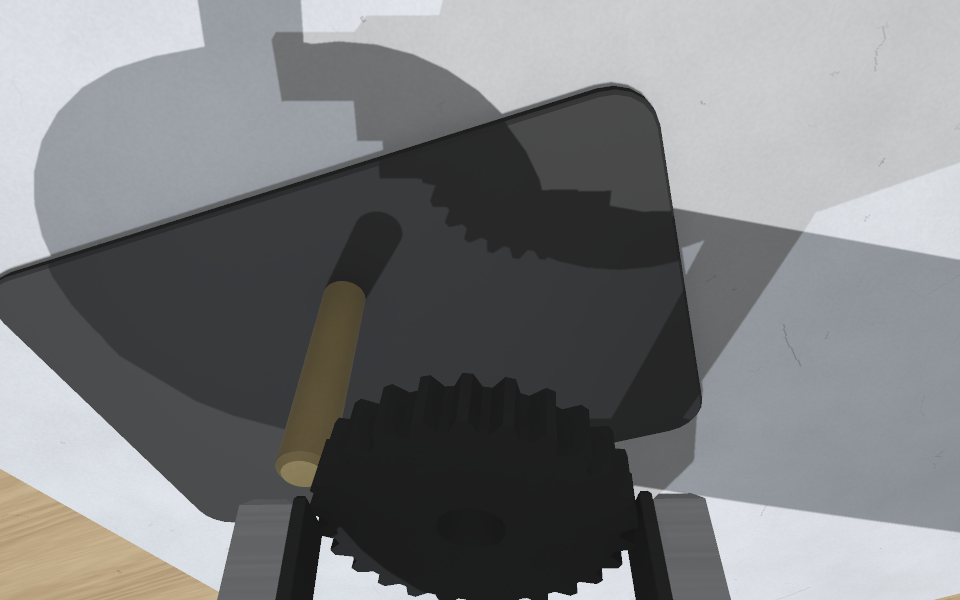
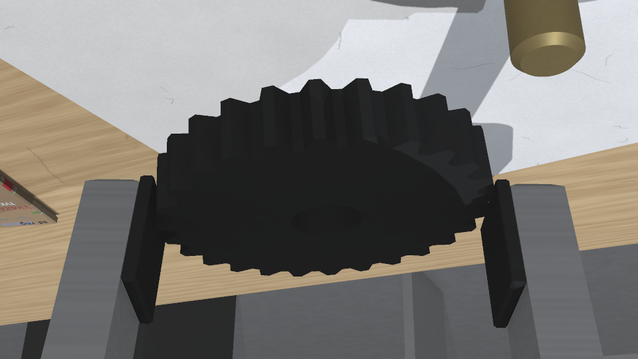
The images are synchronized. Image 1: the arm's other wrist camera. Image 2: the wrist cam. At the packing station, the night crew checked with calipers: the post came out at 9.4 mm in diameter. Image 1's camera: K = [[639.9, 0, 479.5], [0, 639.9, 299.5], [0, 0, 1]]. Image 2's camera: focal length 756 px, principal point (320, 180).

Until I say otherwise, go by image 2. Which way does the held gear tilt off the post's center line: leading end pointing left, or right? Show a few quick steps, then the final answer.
Leading end at (322, 169)
10 mm back along its center line: (328, 237)
If it were straight, that would be at (321, 238)
The difference has a component of 6.8 px right
At about 7.59 px/mm, that's 6.8 / 7.59 = 0.9 mm
Its back end leans asin(0.9 / 10) = 5° that way, so its leading end points left
=> Left
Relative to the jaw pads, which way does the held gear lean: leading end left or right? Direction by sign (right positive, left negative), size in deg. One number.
-5
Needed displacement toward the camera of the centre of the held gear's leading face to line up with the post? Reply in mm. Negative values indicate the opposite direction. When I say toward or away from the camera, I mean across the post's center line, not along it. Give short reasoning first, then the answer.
Image 2: leading end at (322, 169), post at (548, 61)
Image 1: leading end at (475, 481), post at (302, 474)
Let g be the gap along the axis, d the offset away from image 2's camera, and s the offset to the right in image 2
s ≈ -30.4 mm
In image 2 it looks 9.1 mm out along the axis: 0.84 g + 0.54 d + 0.1 s = 9.1
In image 1 it looks -3.0 mm out along the axis: 0.82 g - 0.51 d + 0.26 s = -3.0
Solving: g = 10.1 mm, d = 6.7 mm
=> 6.7
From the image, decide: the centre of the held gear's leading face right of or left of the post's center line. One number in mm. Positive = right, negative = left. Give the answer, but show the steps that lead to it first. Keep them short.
Leading end at (322, 169), post at (548, 61)
Gap along the axis ≈ 10.1 mm
Pushed straight on, it lands at (322, 105)
Its miss has a component of 227.5 px left
Scale that way ≈ 7.49 px/mm
Offset = 227.5 / 7.49 = 30.4 mm
=> -30.4
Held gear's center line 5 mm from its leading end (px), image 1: (472, 512)
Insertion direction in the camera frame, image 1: [-0.02, -0.62, 0.78]
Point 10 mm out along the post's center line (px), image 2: (558, 129)
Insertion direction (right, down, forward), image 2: [0.01, -0.90, 0.44]
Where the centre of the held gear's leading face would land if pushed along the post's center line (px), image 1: (474, 426)
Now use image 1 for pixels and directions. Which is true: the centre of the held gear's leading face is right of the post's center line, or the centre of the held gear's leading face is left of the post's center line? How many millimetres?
Right, 26.6 mm
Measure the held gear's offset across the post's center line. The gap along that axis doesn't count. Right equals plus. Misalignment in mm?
26.6 mm
